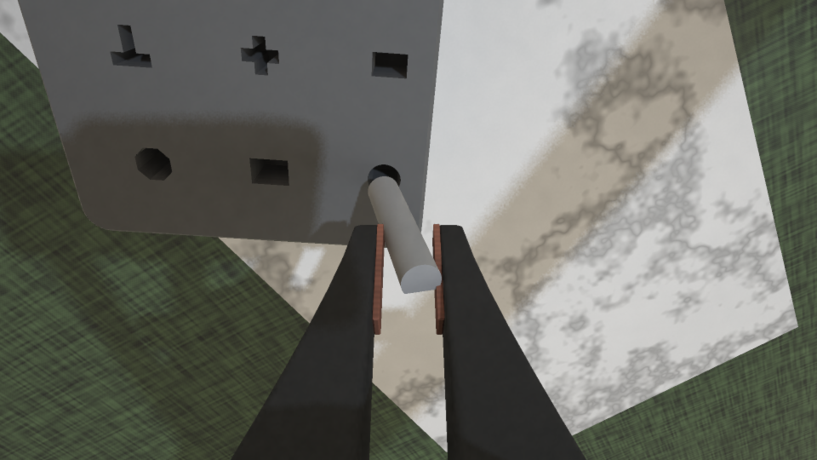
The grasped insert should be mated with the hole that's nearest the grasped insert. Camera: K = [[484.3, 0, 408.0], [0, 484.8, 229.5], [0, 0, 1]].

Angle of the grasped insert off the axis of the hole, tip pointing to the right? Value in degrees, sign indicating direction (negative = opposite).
-13
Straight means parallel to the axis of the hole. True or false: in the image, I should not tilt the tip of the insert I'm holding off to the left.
True
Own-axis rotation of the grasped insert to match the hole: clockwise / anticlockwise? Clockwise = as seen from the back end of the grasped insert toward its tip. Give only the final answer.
Clockwise
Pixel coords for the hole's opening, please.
(384, 179)
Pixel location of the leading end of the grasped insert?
(383, 190)
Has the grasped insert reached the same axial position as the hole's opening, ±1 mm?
No
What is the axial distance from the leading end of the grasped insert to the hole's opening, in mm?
6.2 mm
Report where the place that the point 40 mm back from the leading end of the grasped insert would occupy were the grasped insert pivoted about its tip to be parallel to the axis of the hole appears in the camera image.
(372, 280)
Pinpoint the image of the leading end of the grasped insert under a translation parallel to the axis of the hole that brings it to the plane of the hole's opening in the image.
(384, 180)
